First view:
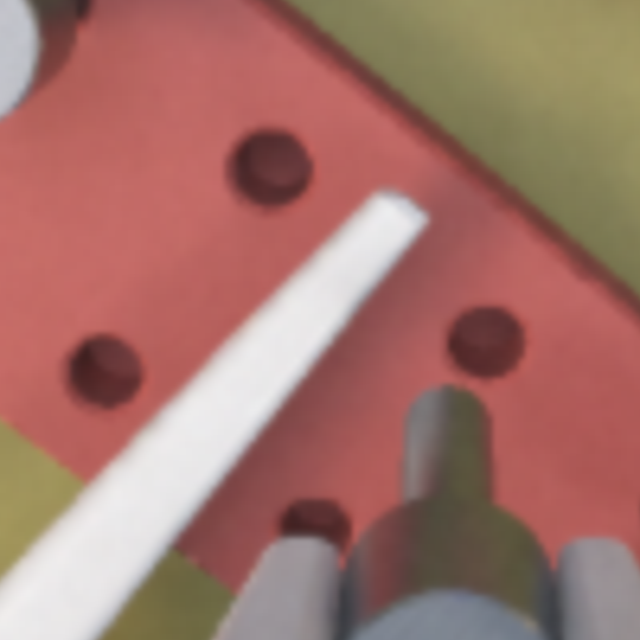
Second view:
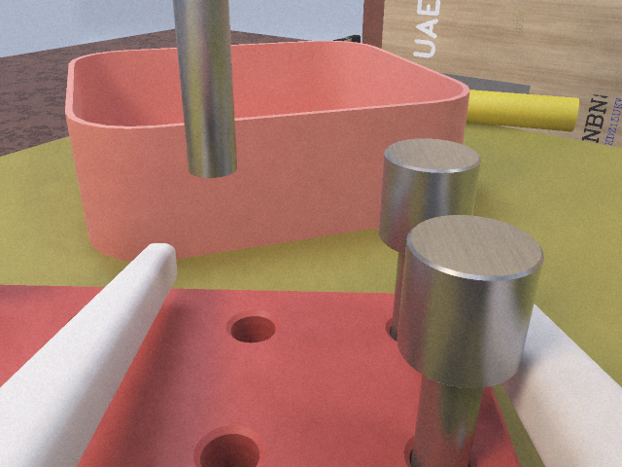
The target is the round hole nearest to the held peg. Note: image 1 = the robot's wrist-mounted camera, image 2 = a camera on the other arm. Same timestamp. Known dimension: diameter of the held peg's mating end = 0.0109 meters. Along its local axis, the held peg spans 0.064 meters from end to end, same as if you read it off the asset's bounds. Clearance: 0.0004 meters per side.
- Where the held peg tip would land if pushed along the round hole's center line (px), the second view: (224, 326)
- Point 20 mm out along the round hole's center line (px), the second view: (250, 258)
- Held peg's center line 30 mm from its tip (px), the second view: (202, 28)
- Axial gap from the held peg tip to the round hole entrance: 43.4 mm
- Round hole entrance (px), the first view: (487, 345)
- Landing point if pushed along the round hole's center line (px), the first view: (448, 317)
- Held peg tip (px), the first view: (448, 426)
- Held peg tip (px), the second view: (213, 168)
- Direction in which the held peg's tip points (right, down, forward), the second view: [-0.01, 0.89, 0.46]
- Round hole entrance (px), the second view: (253, 325)
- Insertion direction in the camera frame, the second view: [-0.01, 0.89, 0.46]
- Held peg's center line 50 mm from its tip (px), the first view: (448, 623)
